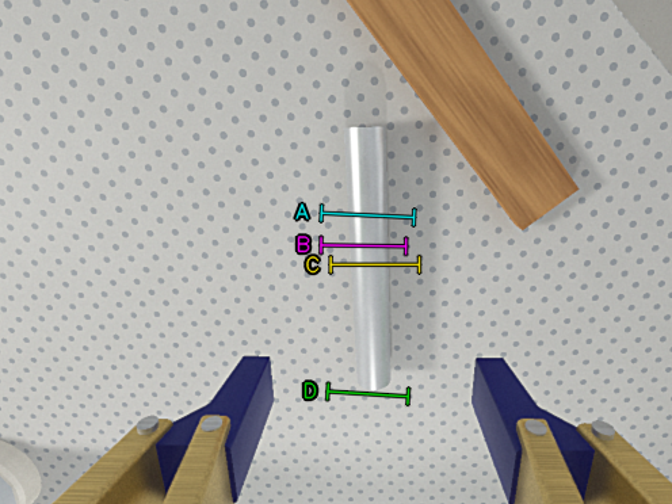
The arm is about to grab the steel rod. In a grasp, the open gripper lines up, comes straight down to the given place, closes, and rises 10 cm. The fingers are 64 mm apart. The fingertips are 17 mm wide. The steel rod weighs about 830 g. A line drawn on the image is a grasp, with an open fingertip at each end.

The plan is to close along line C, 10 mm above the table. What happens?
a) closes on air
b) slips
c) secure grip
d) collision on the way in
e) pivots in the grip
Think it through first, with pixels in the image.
Open fingertips: (330, 264) and (419, 264)
Way in: clear.
The fingers overlap it by 17 mm from their tips.
Width at the pads: 26 mm
Once gripped, the pads press on it head-on.
Weight: about 830 g
Center of mass: (369, 266), 0 mm horizontally from the middle of where it's gripped
The pads can hold that.
Answer: c
